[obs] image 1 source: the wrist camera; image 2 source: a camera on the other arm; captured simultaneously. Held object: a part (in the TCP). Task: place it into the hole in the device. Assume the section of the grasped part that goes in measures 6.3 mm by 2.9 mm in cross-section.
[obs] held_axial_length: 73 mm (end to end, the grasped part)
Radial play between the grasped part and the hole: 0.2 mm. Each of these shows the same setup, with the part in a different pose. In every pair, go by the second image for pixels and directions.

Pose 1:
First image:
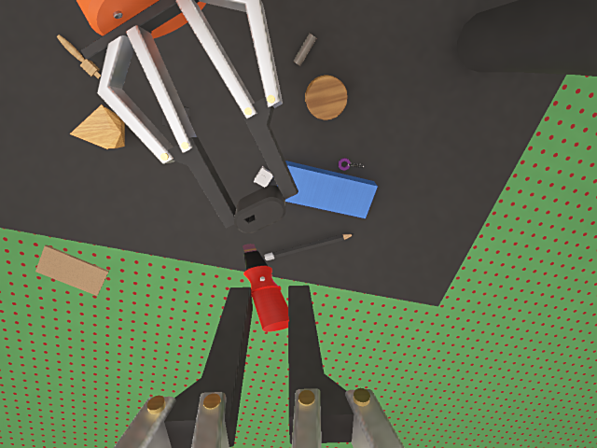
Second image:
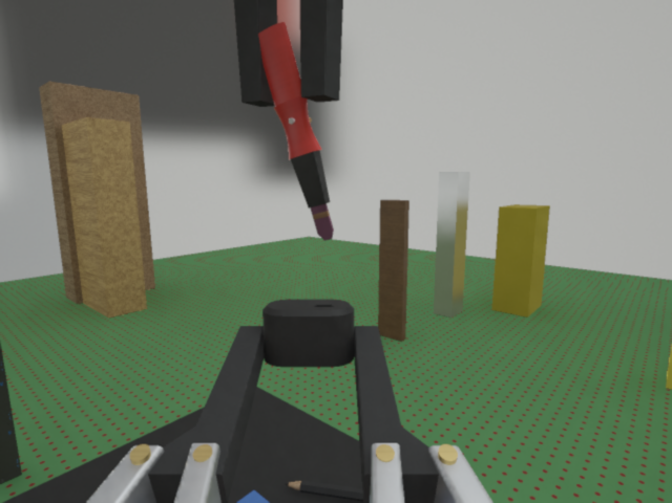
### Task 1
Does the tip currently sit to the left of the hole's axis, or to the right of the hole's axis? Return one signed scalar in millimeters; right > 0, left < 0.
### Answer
+2.0
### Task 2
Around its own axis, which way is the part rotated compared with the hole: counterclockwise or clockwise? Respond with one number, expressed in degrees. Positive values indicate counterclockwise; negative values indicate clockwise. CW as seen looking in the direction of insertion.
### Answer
-26
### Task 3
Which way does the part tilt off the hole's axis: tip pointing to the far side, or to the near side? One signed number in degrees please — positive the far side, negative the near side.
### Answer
0
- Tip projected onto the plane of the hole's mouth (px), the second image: (329, 302)
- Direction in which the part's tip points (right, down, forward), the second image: [0.27, 0.95, 0.15]

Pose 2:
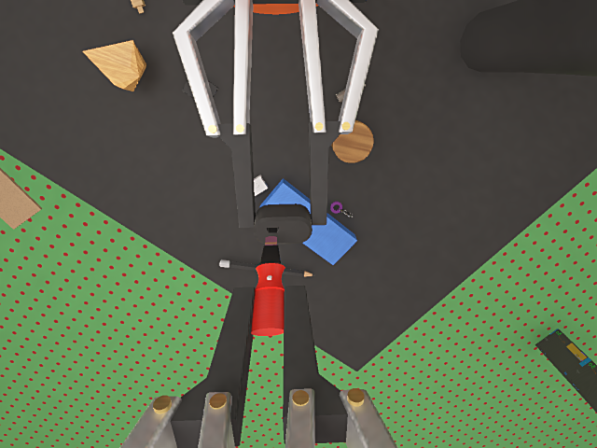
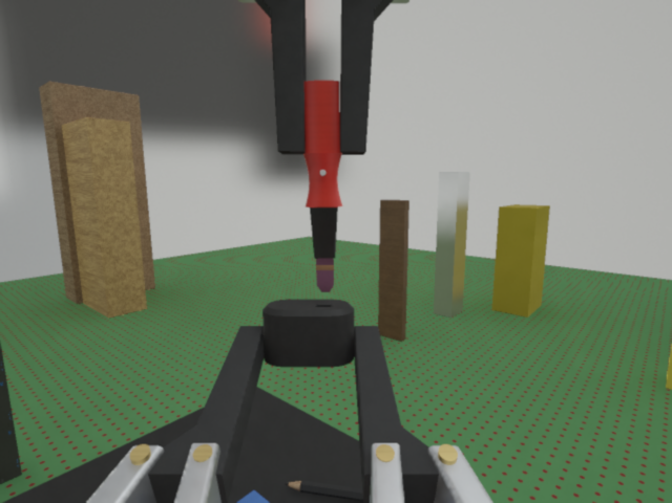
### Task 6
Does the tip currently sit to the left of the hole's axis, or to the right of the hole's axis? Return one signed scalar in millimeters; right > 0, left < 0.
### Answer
+0.7
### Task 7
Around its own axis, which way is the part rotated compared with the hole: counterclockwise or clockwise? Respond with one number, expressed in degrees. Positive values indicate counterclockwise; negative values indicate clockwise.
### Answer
0
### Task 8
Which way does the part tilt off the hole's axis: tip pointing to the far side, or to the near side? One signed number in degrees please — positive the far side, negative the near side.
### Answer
0
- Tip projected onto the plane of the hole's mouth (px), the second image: (325, 303)
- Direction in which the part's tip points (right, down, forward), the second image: [0.02, 0.99, 0.15]
